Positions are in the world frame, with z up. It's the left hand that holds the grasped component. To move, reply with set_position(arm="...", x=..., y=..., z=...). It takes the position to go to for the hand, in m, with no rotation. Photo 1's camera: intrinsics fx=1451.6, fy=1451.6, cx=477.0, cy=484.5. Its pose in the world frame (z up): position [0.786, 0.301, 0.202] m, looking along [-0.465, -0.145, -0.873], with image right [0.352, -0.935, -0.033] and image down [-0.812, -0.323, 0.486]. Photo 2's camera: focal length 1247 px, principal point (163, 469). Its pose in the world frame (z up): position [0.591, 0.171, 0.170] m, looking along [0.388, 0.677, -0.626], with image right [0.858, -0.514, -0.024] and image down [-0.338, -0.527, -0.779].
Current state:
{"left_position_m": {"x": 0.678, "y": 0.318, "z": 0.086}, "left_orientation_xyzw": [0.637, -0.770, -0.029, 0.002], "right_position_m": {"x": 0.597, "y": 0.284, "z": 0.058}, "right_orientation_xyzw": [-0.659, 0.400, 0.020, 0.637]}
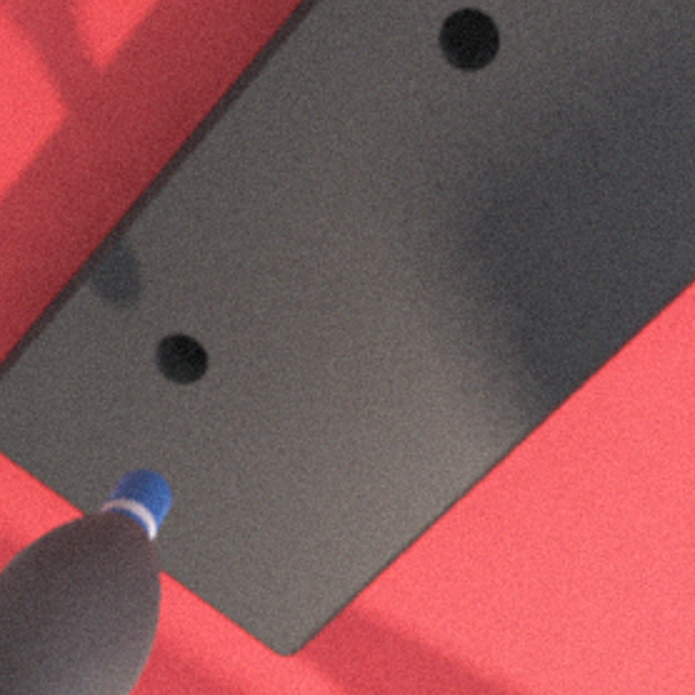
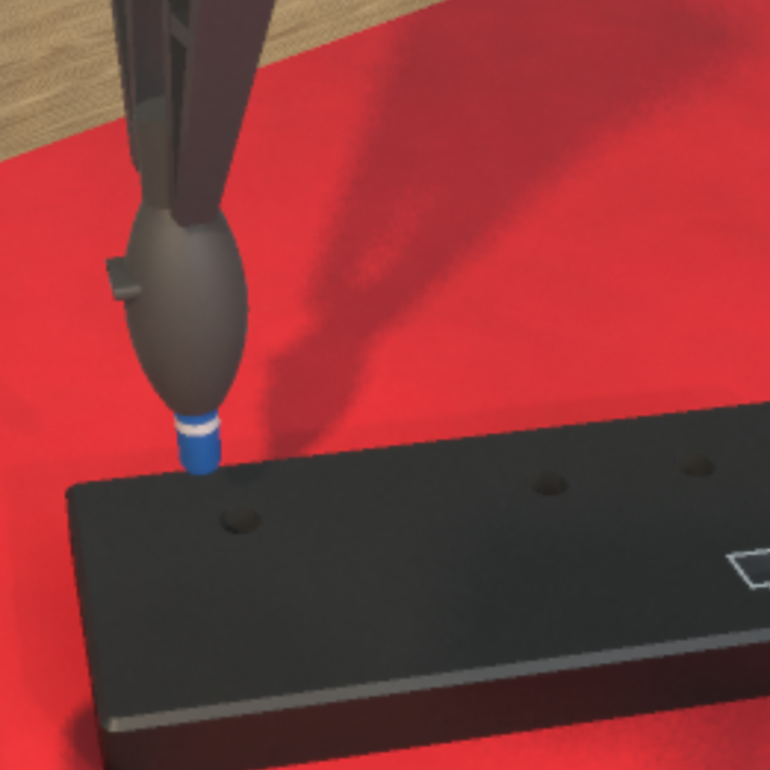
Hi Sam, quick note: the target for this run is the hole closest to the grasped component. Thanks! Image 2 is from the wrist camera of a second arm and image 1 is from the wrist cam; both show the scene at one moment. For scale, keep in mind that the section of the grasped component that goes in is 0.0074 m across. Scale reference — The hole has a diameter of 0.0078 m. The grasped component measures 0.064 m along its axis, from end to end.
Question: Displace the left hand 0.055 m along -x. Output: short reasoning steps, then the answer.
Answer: Now at {"x": 0.678, "y": 0.318, "z": 0.086}
Move by {"x": -0.055, "y": 0.000, "z": 0.000}
x: 0.678 - 0.055 = 0.623
y: 0.318 + 0.000 = 0.318
z: 0.086 + 0.000 = 0.086
Final answer: set_position(arm="left", x=0.623, y=0.318, z=0.086)
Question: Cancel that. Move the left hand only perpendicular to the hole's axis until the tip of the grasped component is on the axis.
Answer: set_position(arm="left", x=0.688, y=0.320, z=0.086)
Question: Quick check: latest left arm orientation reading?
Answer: [0.637, -0.770, -0.029, 0.002]
